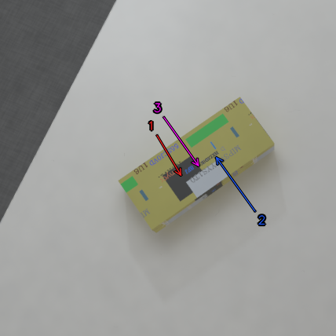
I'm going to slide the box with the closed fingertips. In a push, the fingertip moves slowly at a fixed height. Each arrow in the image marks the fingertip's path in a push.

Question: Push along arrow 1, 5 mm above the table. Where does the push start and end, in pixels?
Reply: From (156, 135) to (180, 175)

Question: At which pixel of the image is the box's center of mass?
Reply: (198, 164)

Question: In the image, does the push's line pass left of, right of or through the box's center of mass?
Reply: Left of it

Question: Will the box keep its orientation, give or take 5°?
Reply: No.
